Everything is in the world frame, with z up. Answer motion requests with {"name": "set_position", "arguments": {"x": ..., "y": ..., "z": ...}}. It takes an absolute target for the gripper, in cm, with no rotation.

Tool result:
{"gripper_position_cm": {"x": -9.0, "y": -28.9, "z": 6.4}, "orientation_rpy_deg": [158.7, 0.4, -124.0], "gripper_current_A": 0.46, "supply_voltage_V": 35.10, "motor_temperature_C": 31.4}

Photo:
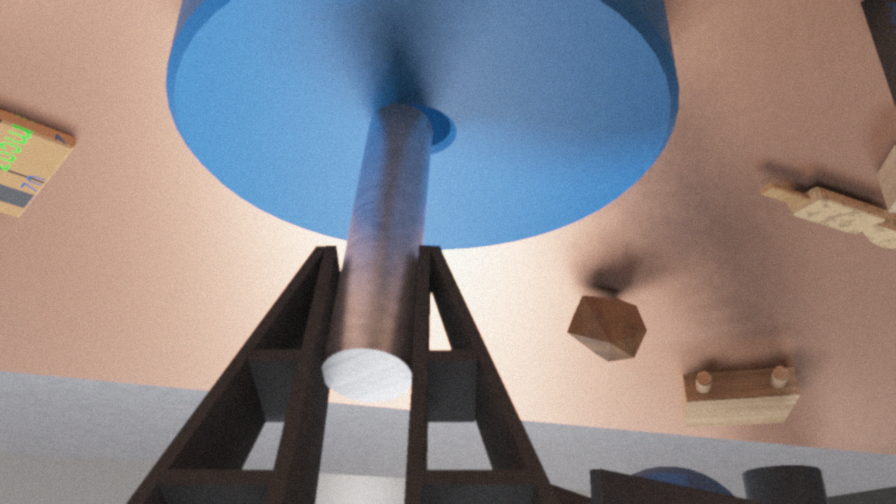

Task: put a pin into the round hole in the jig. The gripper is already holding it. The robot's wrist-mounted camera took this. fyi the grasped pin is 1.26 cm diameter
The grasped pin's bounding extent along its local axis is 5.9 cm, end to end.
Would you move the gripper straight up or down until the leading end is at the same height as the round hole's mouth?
{"name": "set_position", "arguments": {"x": -9.0, "y": -28.9, "z": 6.2}}
